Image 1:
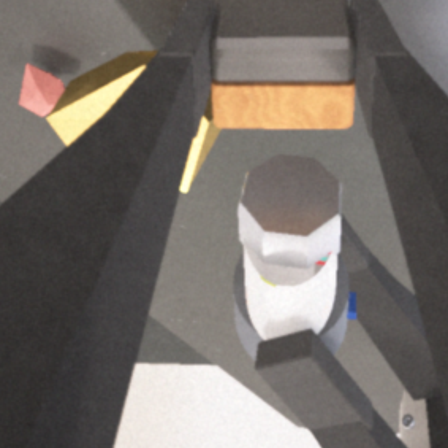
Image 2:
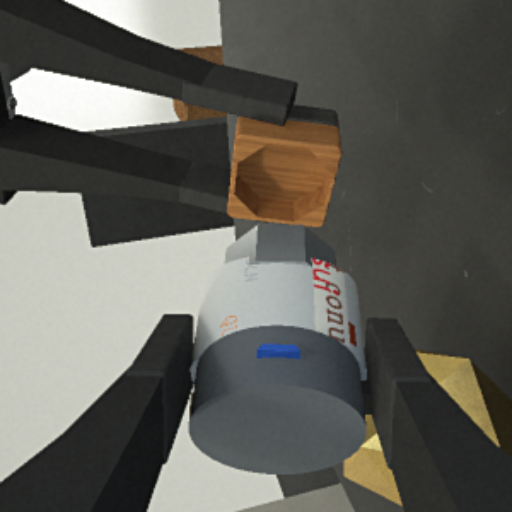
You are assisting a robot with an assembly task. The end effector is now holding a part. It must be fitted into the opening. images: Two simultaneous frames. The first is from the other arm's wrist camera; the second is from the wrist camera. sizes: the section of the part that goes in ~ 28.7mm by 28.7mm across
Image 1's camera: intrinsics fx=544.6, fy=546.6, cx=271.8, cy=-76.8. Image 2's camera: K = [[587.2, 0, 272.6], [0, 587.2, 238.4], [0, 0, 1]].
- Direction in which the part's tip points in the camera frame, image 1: [-0.01, -0.93, -0.37]
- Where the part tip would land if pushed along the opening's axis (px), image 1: (291, 84)
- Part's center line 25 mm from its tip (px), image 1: (291, 253)
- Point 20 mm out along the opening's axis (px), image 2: (281, 225)
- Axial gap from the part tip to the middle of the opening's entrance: 37.5 mm
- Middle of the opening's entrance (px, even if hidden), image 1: (282, 83)
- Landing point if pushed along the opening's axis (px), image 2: (281, 179)

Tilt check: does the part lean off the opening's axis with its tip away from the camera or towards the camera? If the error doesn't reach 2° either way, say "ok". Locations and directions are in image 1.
ok
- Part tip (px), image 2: (280, 262)
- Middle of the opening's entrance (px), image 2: (282, 184)
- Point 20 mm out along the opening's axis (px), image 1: (283, 143)
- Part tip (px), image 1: (291, 191)

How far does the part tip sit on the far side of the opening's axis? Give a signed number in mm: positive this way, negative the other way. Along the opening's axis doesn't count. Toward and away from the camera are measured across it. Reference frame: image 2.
-2.2

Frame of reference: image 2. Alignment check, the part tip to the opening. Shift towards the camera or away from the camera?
Away
